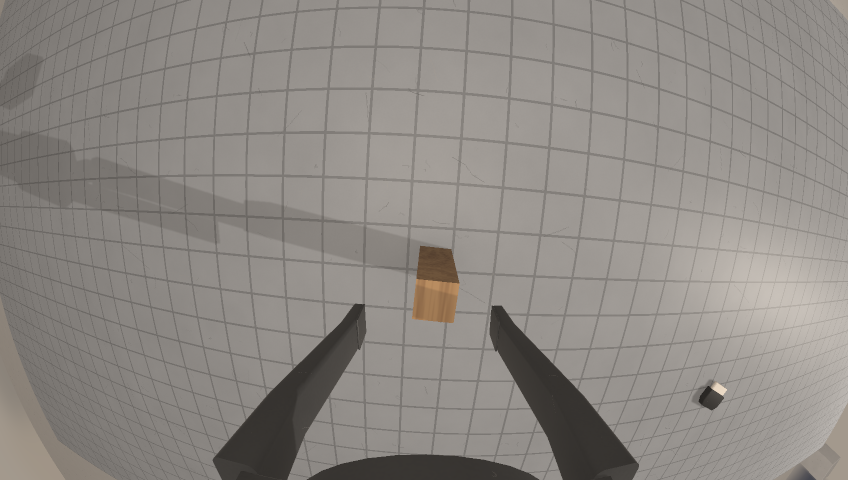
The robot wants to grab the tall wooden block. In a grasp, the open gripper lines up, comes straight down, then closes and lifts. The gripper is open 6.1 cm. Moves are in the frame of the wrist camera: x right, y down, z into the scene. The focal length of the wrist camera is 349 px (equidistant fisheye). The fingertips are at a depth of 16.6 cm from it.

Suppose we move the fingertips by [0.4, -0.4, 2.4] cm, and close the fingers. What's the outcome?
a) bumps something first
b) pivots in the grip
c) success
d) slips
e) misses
c

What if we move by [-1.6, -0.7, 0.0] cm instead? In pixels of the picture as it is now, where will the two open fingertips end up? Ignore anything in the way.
[334, 302] and [459, 305]

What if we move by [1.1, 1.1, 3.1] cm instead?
[394, 324] and [499, 325]

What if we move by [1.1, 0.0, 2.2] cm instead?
[391, 309] and [501, 310]

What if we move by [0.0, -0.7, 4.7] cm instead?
[377, 289] and [476, 290]
